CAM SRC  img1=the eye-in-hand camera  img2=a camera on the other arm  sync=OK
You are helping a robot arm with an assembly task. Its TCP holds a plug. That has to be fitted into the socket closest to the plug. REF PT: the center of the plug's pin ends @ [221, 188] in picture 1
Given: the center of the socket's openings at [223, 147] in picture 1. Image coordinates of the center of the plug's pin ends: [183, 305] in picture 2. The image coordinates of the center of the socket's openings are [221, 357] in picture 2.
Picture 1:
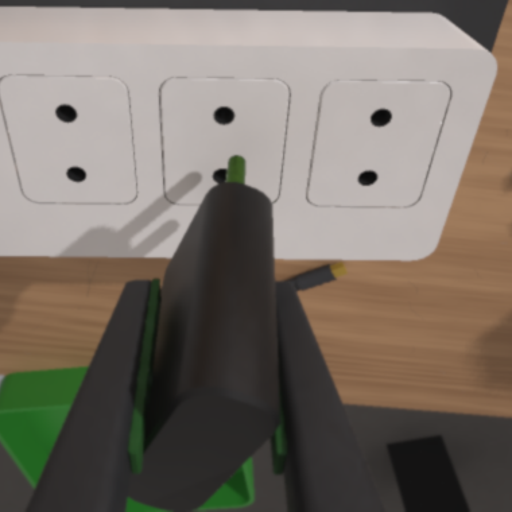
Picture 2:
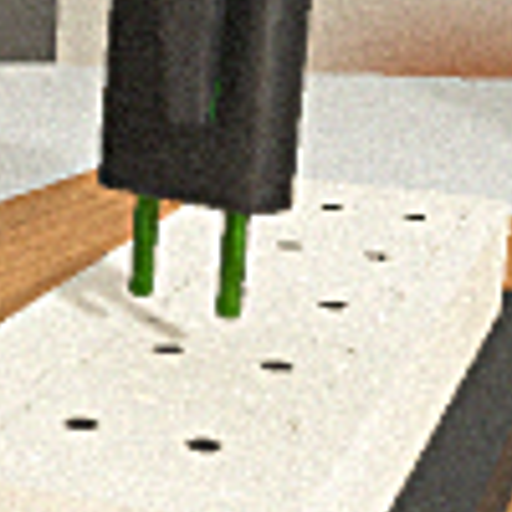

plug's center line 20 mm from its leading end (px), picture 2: [192, 187]

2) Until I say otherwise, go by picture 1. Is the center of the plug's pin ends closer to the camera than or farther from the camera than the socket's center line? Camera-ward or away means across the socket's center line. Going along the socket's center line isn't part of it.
farther

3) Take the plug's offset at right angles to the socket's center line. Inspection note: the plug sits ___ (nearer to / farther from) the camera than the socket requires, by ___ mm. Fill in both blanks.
Farther from, 7 mm

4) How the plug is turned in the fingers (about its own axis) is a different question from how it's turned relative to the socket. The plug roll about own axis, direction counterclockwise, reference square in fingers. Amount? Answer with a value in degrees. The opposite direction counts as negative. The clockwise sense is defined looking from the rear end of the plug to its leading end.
-21.7

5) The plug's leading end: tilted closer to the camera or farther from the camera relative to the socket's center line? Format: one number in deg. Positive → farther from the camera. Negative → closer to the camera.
+0.3
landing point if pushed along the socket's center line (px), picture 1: [221, 169]
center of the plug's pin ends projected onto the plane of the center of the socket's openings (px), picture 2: [181, 350]
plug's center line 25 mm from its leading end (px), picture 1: [213, 266]
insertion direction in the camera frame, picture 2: [-0.03, 0.96, 0.29]
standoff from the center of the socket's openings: 8 mm

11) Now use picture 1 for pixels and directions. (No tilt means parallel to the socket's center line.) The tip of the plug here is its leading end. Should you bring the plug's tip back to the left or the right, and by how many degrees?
The left, 4.7°

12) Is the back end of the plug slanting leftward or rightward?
It slants leftward.
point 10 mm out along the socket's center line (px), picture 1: [223, 170]

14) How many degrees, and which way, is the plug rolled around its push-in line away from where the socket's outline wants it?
21.7° clockwise.

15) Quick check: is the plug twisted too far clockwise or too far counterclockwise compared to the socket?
clockwise
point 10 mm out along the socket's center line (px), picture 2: [225, 300]

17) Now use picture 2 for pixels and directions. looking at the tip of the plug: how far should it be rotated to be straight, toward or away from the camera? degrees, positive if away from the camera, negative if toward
+4.5°

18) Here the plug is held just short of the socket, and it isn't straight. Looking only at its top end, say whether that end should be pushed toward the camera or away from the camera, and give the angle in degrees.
Toward the camera, 4.5°
